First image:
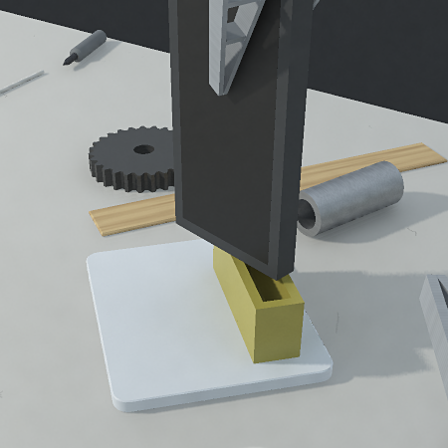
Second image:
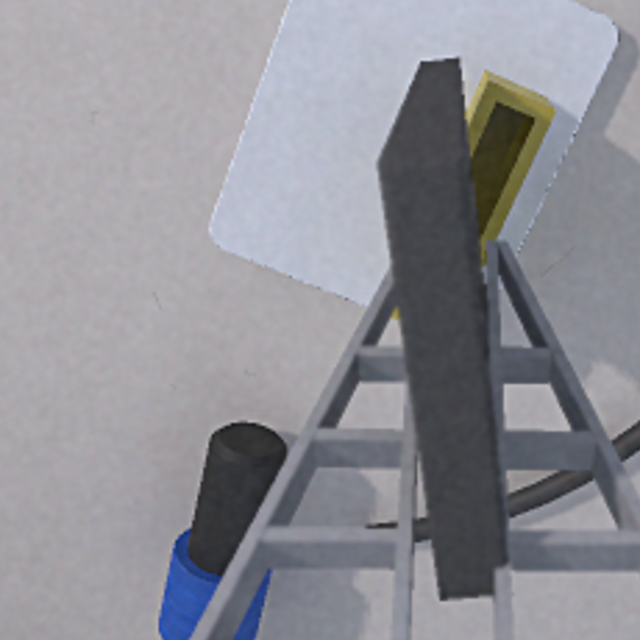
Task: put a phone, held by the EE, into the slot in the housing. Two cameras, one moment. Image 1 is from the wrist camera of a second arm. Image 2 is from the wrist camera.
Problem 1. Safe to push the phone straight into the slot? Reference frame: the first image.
Not yet. Turn the phone 30.0° clockwise, as seen from its rear end. Move the phone 9 mm to the right and 5 mm nearer to the camera. Then push it straight in.

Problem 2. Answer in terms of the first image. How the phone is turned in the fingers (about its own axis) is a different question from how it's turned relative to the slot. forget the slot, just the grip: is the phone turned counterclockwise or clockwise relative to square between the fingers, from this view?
counterclockwise

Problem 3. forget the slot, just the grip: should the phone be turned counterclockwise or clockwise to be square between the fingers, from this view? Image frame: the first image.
clockwise
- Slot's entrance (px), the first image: (255, 256)
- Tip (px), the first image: (231, 247)
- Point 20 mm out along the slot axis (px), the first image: (257, 207)
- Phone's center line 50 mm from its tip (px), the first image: (233, 118)
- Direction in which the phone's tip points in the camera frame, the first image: [0.03, 0.80, 0.60]
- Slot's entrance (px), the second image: (468, 217)
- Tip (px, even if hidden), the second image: (453, 176)
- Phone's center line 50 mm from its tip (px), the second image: (452, 237)
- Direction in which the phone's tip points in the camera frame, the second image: [0.01, -0.32, 0.95]
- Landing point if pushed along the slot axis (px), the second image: (453, 176)
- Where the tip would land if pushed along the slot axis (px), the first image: (231, 248)
